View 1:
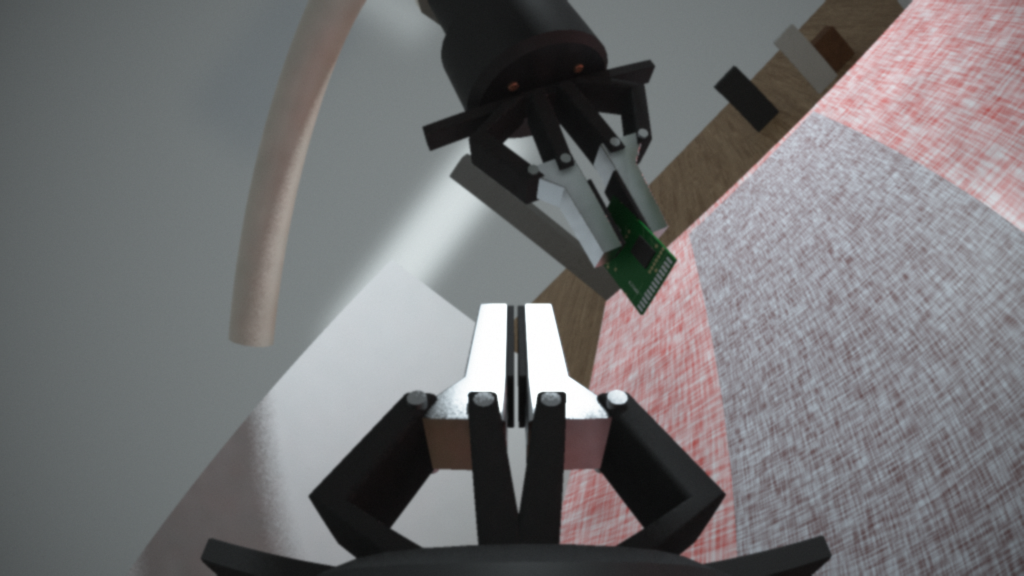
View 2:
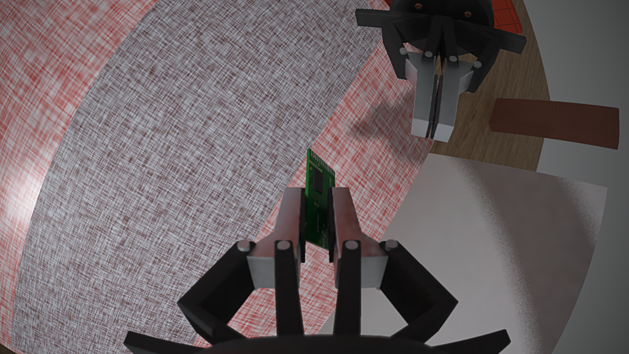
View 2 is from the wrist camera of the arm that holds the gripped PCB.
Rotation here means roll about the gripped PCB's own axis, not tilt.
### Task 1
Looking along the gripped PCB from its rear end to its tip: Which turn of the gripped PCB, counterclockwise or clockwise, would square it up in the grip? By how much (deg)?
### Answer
32 degrees clockwise
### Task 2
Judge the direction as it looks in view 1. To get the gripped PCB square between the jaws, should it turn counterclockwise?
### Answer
Yes
